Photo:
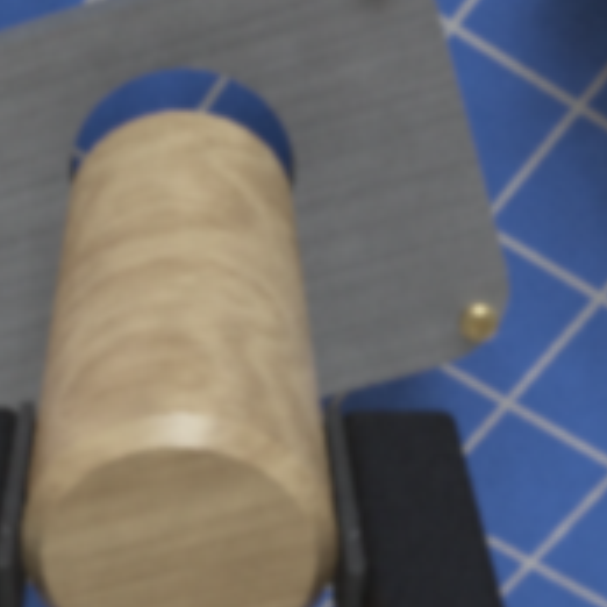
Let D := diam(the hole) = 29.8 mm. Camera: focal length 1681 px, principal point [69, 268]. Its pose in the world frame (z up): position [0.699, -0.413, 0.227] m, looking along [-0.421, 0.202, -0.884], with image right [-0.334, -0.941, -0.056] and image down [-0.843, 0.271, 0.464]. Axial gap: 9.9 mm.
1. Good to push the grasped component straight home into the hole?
Yes. It's lined up and straight, so guide it straight in.
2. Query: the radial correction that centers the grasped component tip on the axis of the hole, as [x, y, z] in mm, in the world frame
[0.3, -0.4, 0.0]
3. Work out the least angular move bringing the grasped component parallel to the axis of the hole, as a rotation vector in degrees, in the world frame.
[0, 0, 0]
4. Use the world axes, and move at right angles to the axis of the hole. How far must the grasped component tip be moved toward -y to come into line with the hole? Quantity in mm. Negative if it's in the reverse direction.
0.4
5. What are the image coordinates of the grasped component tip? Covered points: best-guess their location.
[180, 209]
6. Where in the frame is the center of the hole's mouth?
[181, 174]
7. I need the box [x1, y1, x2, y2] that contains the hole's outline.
[70, 68, 294, 273]
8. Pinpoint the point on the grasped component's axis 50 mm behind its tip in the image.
[179, 422]
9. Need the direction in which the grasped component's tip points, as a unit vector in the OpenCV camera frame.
[0.06, -0.46, 0.88]
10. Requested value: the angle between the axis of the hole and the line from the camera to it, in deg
24 degrees
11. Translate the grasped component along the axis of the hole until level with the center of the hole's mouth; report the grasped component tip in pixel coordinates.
[179, 176]
